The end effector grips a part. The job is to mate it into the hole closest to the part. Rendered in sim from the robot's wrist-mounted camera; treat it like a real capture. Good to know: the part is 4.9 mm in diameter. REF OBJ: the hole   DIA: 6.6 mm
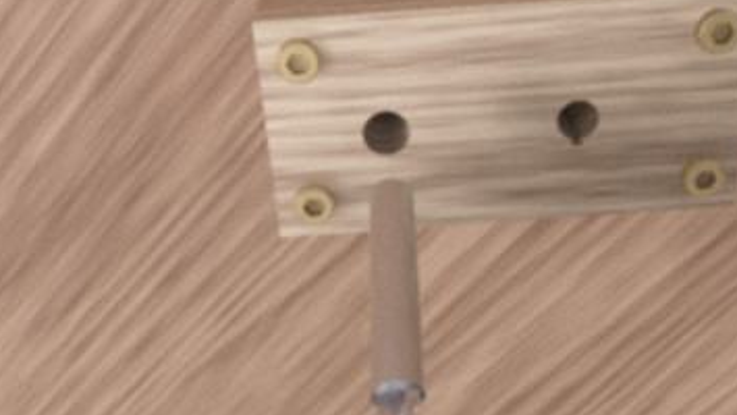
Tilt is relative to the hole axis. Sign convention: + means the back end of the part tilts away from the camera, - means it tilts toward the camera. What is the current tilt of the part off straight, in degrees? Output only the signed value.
+14
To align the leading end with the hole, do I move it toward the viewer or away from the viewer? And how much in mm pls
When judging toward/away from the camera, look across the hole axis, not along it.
away, 3.3 mm
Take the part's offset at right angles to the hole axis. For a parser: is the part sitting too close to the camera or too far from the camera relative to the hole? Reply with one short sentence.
It is too close to the camera.
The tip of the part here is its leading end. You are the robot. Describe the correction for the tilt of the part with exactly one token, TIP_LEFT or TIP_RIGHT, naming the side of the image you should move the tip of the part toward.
TIP_LEFT
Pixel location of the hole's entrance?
[386, 133]
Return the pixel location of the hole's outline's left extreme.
[362, 135]
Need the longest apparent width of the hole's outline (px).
48 px
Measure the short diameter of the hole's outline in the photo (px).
43 px
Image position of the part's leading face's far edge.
[392, 205]
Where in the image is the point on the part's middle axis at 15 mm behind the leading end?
[394, 295]
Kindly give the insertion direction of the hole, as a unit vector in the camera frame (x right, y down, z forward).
[-0.03, -0.45, 0.89]
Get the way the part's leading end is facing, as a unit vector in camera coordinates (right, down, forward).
[-0.01, -0.66, 0.75]
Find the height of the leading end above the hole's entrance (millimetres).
23.5 mm
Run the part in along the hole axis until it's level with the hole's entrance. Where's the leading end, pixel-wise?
[384, 111]
